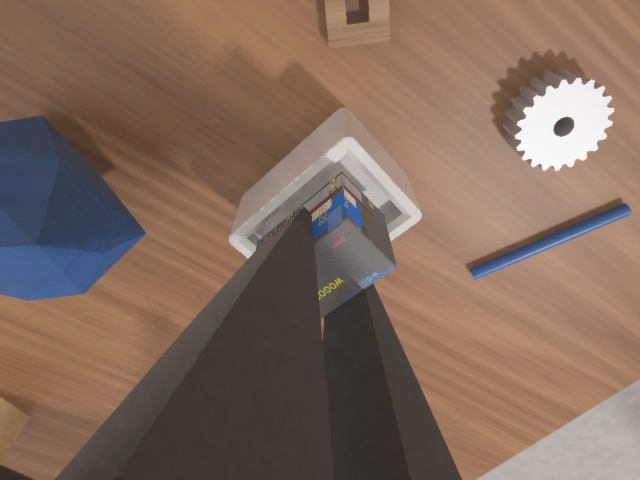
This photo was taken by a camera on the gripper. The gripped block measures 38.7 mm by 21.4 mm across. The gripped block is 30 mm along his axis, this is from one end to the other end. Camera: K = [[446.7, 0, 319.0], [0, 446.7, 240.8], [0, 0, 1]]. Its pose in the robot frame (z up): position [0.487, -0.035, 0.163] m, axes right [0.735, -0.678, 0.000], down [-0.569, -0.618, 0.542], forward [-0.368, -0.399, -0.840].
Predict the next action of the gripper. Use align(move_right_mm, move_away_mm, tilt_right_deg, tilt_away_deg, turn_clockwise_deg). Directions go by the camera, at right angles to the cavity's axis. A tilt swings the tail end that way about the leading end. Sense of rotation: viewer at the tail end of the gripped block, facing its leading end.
align(1.3, 1.3, 0, 0, 0)
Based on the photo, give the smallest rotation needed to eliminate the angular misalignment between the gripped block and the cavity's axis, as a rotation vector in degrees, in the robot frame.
[0, 0, 0]
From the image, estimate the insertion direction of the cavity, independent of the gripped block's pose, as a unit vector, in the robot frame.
[0.00, 0.00, -1.00]
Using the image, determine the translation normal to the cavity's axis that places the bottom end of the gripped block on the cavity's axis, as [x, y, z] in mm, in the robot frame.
[0.1, -1.8, 0.0]
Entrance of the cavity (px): [323, 229]
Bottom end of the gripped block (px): [319, 227]
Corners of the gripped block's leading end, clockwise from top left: [257, 240], [341, 170], [384, 214], [300, 277]
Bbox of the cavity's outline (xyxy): [245, 155, 403, 289]
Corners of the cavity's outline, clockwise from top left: [245, 241], [347, 155], [403, 216], [304, 289]
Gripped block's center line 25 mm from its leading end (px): [319, 272]
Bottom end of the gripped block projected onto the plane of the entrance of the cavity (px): [319, 225]
